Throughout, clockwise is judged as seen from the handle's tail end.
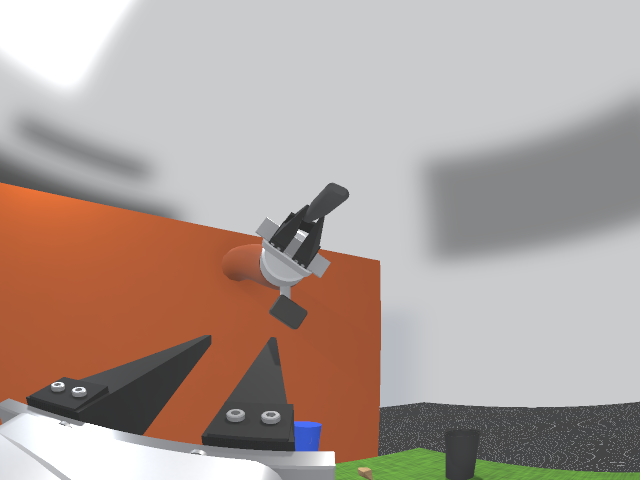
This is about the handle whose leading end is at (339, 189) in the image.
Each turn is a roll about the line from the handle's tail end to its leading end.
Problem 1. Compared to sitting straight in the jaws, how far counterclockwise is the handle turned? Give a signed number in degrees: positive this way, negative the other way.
-14
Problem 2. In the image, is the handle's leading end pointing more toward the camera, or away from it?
Toward
